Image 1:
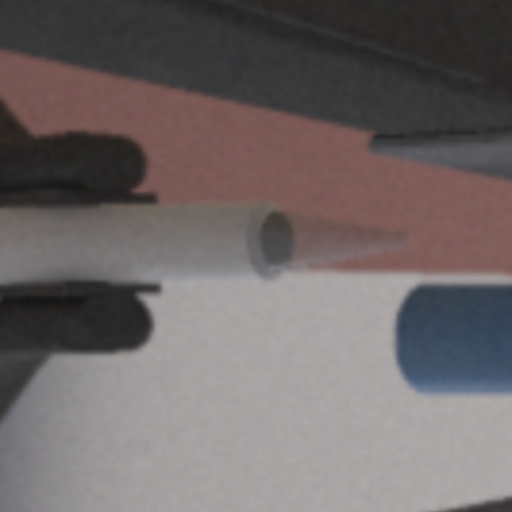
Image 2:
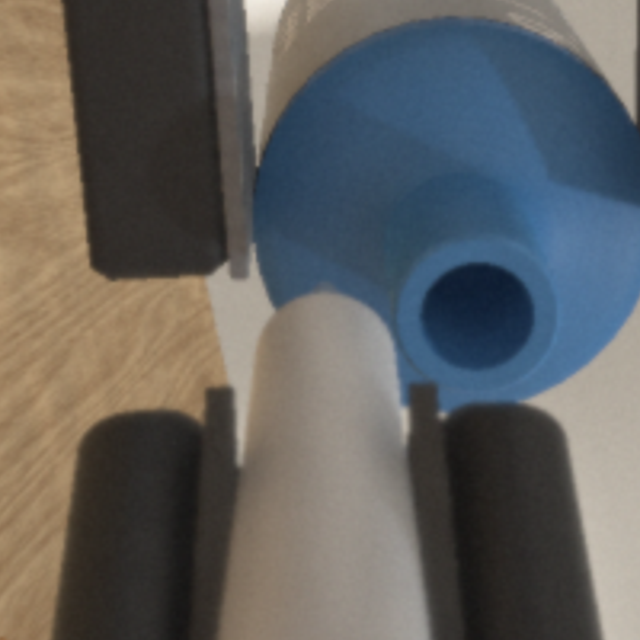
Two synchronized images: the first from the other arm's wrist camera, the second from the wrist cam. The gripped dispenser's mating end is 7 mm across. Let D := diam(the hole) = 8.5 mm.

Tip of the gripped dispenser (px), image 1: (407, 239)
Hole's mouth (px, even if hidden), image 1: (422, 338)
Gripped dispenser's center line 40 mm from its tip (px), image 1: (83, 244)
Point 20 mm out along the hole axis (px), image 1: (266, 338)
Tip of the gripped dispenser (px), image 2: (324, 290)
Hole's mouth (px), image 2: (477, 316)
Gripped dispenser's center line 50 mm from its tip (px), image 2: (324, 586)
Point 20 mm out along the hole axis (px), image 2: (503, 428)
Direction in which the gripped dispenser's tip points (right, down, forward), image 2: [-0.01, -0.19, 0.98]
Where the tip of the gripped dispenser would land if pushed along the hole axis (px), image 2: (324, 289)
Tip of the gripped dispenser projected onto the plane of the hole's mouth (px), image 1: (409, 239)

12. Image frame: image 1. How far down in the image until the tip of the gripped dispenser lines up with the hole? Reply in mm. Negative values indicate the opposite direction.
11.2

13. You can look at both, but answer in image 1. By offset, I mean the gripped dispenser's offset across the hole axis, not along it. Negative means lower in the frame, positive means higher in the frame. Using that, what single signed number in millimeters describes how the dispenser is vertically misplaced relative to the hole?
+11.2 mm

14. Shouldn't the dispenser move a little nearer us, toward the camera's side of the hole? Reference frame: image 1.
No

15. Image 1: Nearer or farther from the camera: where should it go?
farther

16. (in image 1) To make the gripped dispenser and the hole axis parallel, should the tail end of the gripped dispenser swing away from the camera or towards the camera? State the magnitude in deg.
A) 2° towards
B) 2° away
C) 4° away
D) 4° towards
C

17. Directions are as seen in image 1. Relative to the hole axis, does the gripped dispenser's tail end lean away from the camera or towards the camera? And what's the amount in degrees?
Towards, 4°
